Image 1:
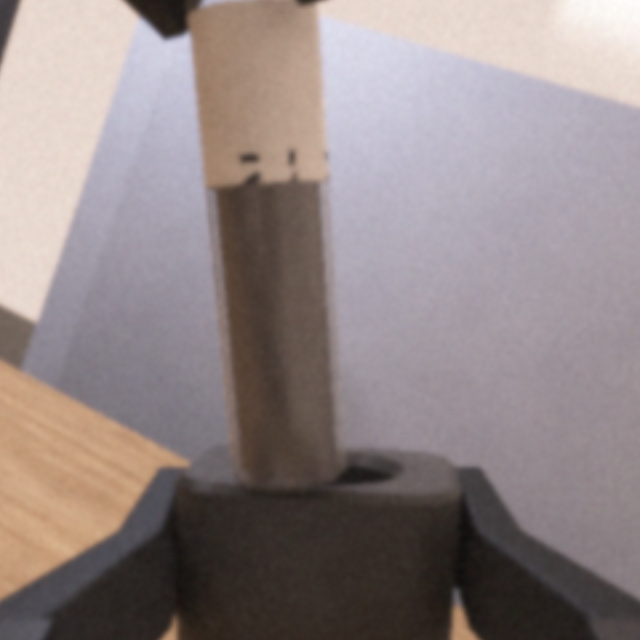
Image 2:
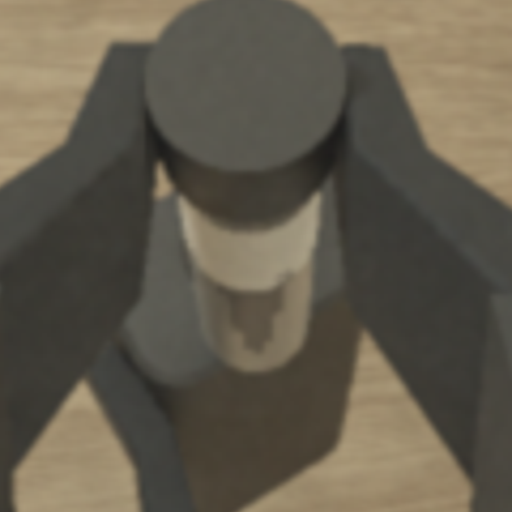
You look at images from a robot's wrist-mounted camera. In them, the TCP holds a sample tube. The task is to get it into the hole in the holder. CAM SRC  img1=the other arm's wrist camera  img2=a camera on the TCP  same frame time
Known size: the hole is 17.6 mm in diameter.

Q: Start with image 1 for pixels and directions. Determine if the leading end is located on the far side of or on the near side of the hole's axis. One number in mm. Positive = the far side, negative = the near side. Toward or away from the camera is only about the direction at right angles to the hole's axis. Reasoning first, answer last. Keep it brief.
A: Image 1: leading end at (290, 474), hole at (337, 466)
Image 2: leading end at (254, 318), hole at (248, 245)
Let g be the gap along the axis, d the offset away from image 1's camera, and s the offset to the right in image 1
s ≈ -7.1 mm
In image 1 it looks -1.3 mm out along the axis: 0.97 g + 0.25 d + 0.01 s = -1.3
In image 2 it looks 1.1 mm across the axis (right is positive): -0.64 d + 0.76 s = 1.1
Solving: g = 1.3 mm, d = -10.2 mm
So: -10.2
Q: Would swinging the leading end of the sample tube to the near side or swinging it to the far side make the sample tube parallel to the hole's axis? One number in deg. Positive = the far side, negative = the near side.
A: -4
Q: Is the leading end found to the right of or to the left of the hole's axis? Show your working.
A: Leading end at (290, 474), hole at (337, 466)
Gap along the axis ≈ 1.3 mm
Pushed straight in, it lands at (289, 483)
Its miss has a component of 47.3 px left
Scale that way ≈ 6.66 px/mm
Offset = 47.3 / 6.66 = 7.1 mm
So: Left
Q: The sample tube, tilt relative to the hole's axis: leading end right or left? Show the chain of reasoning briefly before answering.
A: Leading end at (290, 474)
50 mm back along its center line: (260, 99)
If it were straight, that would be at (296, 104)
The difference has a component of 34.7 px left
At about 7.79 px/mm, that's 34.7 / 7.79 = 4.5 mm
Its back end leans asin(4.5 / 50) = 5° that way, so its leading end points right
So: Right
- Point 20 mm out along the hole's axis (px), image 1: (341, 338)
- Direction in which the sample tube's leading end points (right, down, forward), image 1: [0.06, 0.96, 0.27]
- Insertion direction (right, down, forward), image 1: [-0.03, 0.98, 0.20]
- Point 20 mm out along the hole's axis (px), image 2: (249, 184)
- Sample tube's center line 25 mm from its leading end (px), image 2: (252, 264)
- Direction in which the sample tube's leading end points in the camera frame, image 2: [0.04, 0.53, 0.85]
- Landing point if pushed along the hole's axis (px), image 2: (254, 321)
